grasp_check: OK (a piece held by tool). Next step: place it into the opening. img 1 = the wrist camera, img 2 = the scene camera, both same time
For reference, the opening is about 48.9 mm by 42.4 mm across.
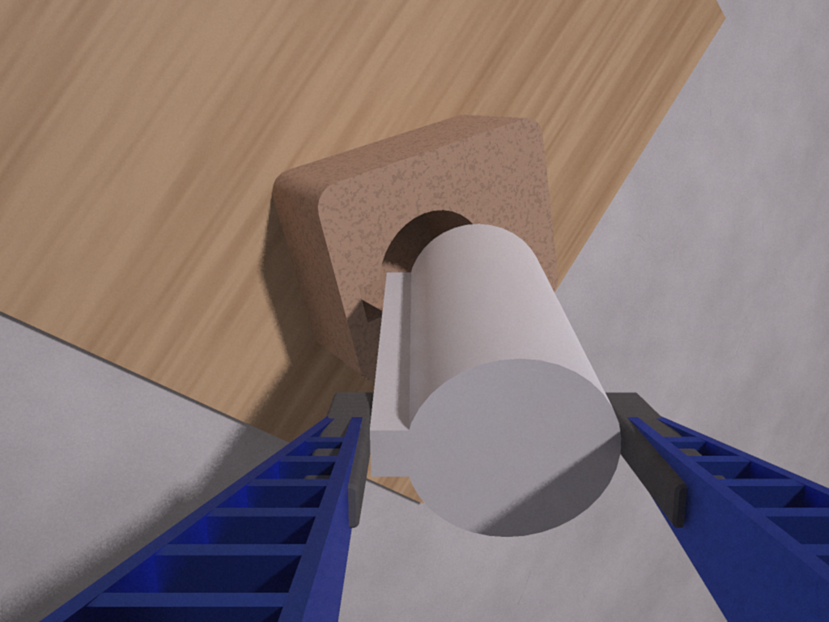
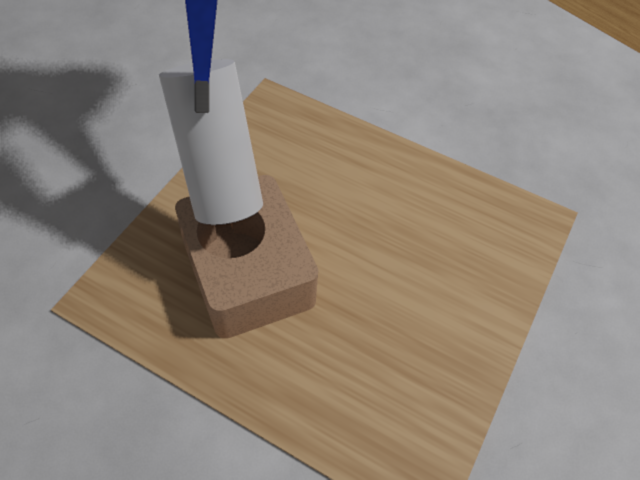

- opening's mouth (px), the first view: [435, 274]
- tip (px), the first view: [475, 288]
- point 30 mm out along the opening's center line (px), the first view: [492, 297]
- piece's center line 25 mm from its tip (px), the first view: [483, 323]
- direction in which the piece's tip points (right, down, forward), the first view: [0.00, -0.41, 0.91]
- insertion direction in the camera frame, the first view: [-0.52, -0.27, 0.81]
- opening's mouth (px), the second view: [231, 229]
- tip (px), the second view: [229, 209]
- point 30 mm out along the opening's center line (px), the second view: [227, 199]
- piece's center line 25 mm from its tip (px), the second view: [219, 169]
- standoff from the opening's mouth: 21 mm
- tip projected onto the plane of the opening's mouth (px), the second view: [231, 229]
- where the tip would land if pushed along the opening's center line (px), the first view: [436, 273]

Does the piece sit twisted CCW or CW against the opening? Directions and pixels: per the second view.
It sits twisted 12° CW.

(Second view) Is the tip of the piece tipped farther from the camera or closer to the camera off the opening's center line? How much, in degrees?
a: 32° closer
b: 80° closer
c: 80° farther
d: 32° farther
a

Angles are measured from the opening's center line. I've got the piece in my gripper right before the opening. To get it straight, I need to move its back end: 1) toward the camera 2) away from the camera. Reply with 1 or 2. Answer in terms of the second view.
1

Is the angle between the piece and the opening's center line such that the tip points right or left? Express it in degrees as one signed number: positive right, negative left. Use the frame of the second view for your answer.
5

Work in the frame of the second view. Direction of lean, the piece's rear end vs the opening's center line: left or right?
left

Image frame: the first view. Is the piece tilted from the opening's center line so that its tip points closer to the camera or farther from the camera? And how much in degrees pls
27° farther

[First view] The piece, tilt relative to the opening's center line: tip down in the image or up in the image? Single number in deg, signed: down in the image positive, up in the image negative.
-18

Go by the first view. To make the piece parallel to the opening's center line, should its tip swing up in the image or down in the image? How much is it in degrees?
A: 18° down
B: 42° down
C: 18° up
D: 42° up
A
